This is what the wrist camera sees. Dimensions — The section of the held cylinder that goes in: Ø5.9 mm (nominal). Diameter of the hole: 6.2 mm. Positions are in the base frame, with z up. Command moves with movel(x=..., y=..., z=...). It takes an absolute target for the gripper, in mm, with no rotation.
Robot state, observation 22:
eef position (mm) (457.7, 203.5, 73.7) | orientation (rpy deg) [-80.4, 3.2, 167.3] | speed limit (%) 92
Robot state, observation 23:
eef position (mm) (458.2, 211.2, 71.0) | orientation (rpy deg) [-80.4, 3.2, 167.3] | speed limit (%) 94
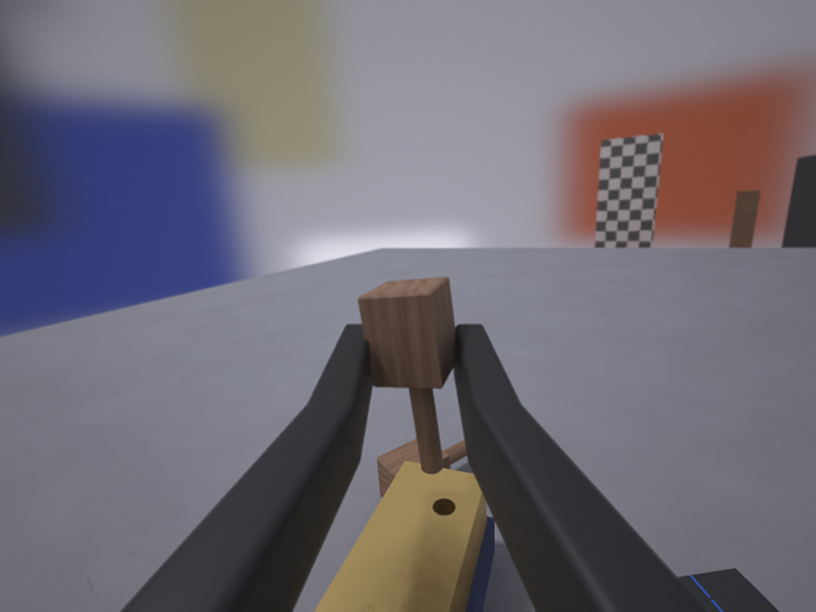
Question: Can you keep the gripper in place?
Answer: movel(x=458.2, y=211.2, z=71.0)

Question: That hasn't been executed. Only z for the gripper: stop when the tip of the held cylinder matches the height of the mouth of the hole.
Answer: movel(x=458.2, y=211.2, z=59.4)
